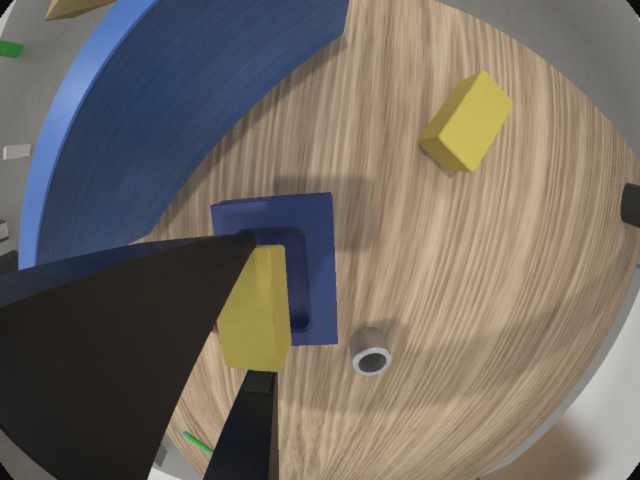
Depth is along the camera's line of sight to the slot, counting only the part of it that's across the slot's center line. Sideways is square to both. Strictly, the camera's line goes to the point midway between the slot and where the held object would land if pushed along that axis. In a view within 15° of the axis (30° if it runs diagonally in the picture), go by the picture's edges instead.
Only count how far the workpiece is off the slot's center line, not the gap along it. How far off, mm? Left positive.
3 mm
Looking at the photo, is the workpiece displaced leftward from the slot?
Yes
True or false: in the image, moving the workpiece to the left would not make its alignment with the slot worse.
False
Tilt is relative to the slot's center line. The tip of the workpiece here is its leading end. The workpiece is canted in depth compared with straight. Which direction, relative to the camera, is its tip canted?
Away from the camera
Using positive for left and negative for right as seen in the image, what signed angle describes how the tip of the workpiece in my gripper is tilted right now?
-10°
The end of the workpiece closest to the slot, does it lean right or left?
It leans right.
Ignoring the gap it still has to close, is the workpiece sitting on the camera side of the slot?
No
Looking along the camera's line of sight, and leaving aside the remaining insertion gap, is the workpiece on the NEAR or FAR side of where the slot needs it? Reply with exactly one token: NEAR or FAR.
FAR
